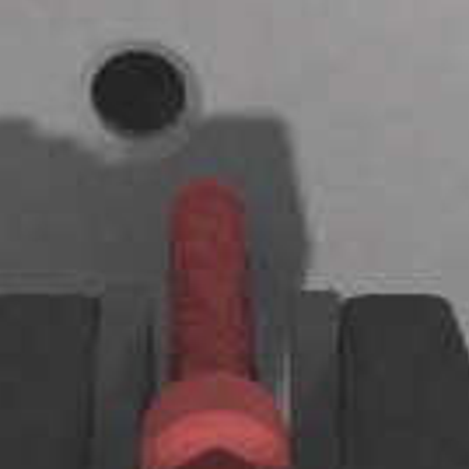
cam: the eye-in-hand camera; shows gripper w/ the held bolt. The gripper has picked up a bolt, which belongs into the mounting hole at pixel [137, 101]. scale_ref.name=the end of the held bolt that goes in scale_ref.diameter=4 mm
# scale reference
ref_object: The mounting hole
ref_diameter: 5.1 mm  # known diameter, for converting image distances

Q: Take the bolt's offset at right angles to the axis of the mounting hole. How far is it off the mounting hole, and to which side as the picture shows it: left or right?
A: 4.1 mm to the right
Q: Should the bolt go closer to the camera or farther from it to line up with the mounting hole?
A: Closer
